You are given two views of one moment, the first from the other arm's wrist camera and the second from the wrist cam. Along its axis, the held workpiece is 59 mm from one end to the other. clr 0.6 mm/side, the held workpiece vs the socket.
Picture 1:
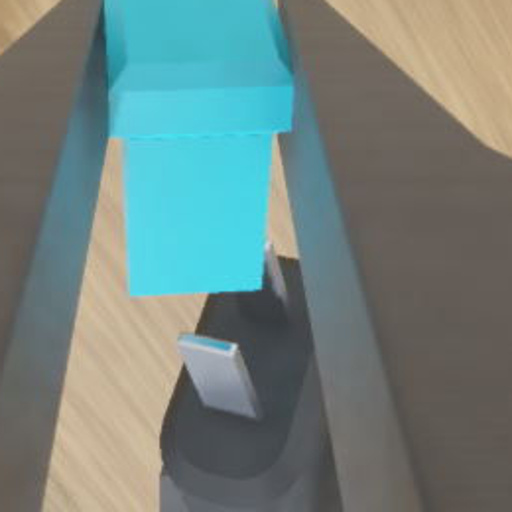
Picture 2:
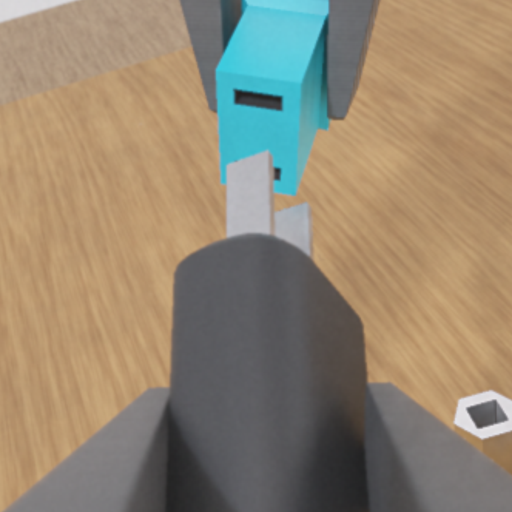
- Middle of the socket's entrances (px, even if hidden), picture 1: (185, 218)
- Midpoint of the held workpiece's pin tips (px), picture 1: (224, 288)
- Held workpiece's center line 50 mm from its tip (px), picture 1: (289, 467)
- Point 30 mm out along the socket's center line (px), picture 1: (180, 410)
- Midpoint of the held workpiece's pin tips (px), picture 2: (270, 185)
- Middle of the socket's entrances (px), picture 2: (258, 136)
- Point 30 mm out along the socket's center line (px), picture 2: (203, 275)
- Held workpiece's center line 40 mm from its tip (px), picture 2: (277, 448)
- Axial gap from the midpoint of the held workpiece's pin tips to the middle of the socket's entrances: 10.4 mm
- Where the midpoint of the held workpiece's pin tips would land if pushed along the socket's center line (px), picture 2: (286, 141)
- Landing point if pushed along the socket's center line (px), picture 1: (228, 215)
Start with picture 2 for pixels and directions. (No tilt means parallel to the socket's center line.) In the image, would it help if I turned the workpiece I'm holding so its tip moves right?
Yes
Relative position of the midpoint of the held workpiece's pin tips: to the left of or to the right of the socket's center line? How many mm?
Right, 4.2 mm
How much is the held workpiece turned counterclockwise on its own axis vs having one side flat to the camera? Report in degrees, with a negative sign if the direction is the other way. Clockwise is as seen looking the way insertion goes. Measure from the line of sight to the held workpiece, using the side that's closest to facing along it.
+26
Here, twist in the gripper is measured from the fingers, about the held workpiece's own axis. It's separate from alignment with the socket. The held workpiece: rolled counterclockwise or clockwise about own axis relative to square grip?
Counterclockwise
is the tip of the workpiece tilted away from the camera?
no
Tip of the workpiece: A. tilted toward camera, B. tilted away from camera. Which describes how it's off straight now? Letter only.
A
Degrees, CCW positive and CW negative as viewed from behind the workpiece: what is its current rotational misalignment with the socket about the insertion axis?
26°
